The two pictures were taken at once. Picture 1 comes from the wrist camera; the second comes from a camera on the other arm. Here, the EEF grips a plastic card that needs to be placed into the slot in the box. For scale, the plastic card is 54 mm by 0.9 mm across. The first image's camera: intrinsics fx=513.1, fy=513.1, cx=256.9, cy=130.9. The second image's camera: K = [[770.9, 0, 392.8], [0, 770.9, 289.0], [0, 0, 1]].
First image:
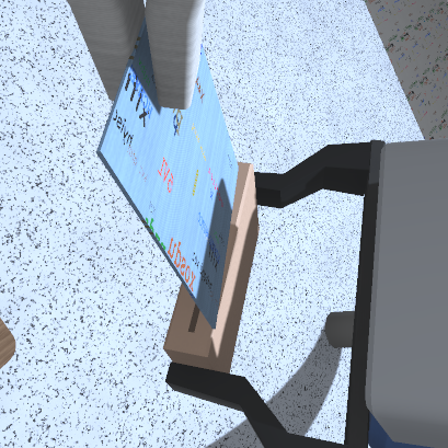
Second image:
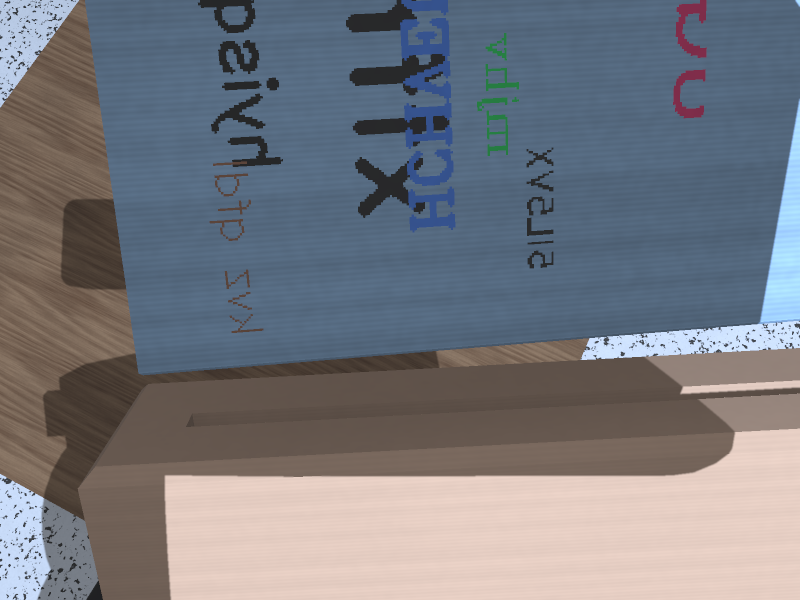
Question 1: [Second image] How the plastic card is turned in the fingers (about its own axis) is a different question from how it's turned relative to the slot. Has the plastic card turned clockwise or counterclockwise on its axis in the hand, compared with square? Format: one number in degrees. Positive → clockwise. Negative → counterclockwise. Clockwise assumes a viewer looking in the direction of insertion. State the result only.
0

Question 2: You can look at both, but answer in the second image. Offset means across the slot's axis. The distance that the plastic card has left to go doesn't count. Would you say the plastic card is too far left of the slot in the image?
No

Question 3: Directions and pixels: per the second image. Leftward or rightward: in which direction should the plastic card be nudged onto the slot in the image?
Leftward

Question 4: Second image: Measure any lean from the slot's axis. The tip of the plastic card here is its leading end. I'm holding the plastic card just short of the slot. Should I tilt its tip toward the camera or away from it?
Away from the camera.

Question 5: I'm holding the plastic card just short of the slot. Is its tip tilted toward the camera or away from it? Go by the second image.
Toward the camera.

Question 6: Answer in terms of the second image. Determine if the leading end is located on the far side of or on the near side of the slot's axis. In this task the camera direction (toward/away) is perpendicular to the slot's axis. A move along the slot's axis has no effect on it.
Near side

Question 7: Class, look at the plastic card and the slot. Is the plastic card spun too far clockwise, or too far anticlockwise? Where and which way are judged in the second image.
anticlockwise

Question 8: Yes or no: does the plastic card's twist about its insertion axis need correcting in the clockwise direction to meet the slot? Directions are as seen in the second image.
Yes
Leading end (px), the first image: (226, 240)
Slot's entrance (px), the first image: (213, 245)
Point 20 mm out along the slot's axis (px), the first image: (205, 217)
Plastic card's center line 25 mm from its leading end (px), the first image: (210, 199)
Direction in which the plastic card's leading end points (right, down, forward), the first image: [0.13, 0.61, 0.78]
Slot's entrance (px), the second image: (579, 398)
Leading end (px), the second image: (595, 336)
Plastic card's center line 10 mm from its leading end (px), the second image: (597, 170)
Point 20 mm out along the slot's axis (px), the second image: (587, 108)
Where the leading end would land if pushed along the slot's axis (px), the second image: (591, 438)
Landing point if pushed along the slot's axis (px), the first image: (228, 249)

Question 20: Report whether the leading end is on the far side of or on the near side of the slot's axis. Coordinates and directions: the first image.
Near side

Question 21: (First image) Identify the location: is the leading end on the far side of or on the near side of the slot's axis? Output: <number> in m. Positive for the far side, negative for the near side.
-0.0027

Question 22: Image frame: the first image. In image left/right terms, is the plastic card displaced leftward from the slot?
No

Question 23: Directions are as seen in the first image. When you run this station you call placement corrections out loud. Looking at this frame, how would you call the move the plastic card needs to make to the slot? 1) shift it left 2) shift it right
1
